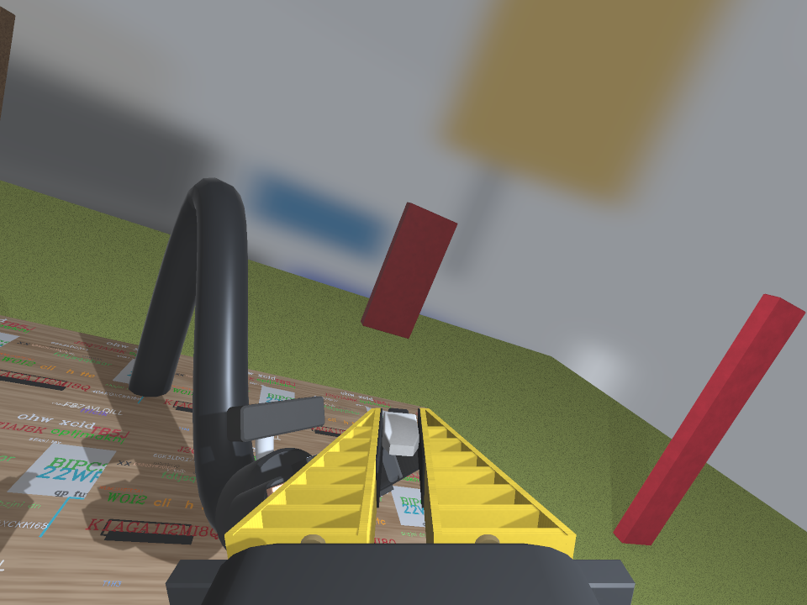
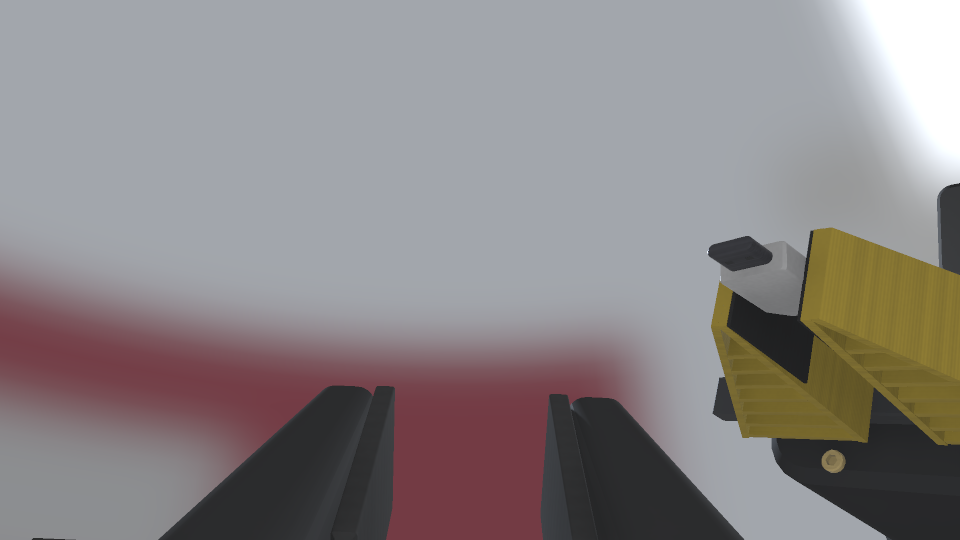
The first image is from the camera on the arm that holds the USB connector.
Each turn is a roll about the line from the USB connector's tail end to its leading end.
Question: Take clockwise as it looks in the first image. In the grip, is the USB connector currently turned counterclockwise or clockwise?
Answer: clockwise

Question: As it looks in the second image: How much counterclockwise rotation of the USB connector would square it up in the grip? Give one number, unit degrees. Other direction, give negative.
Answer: -6

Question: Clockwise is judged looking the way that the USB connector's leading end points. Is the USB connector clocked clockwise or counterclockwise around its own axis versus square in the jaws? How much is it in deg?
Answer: clockwise, 6°

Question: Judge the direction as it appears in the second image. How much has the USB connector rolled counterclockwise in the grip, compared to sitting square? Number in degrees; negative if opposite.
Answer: +6
